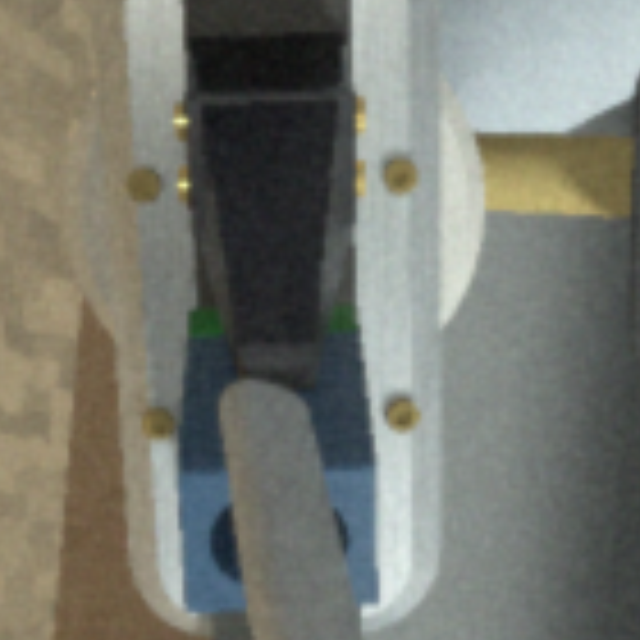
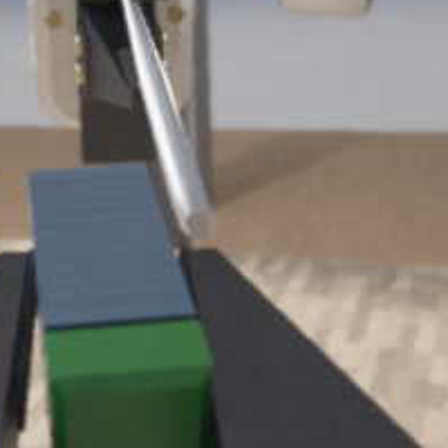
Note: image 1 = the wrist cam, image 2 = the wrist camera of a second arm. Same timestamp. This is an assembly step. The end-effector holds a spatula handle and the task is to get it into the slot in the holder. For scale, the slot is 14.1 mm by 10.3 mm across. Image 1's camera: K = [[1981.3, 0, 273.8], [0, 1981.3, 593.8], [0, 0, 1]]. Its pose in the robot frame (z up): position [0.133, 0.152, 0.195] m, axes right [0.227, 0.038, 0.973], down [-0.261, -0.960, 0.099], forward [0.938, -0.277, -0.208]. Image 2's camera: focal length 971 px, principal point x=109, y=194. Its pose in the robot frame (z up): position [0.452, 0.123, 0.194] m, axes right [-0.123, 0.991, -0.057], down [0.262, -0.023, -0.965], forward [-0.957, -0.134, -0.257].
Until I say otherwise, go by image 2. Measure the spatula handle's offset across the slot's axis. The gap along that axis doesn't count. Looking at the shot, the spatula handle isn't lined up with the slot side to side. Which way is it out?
Right
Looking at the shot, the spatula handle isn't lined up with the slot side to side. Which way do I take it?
Left
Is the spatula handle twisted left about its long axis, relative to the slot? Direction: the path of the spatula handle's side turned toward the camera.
yes
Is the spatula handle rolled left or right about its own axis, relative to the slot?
left
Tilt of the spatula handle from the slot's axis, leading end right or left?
left
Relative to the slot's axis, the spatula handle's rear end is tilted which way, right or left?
right
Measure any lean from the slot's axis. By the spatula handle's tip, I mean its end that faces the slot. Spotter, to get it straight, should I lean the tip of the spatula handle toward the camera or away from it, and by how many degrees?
Toward the camera, 4°
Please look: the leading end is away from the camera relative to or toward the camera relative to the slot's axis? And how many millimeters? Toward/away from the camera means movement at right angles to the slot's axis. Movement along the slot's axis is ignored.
away, 5.2 mm
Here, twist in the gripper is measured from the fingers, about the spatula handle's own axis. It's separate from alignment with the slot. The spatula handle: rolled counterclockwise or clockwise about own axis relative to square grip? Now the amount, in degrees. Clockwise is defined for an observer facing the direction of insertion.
clockwise, 19 degrees
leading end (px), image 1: x=260, y=396
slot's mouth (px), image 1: x=279, y=541
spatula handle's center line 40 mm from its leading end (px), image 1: x=297, y=585
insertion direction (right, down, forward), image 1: [-0.01, -0.49, 0.87]
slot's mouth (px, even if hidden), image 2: x=88, y=228
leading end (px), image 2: x=197, y=227
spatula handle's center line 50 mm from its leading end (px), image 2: x=152, y=77
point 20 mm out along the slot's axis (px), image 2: x=75, y=165
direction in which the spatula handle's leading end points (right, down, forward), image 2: [0.09, 0.53, -0.84]
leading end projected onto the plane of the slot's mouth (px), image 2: x=198, y=228
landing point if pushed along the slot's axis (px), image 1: x=260, y=394
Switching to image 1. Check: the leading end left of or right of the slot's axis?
left
